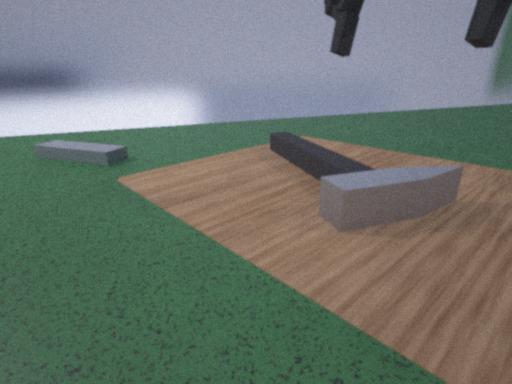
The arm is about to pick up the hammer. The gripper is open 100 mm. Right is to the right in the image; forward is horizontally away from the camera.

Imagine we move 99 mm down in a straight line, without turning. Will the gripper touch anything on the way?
Yes
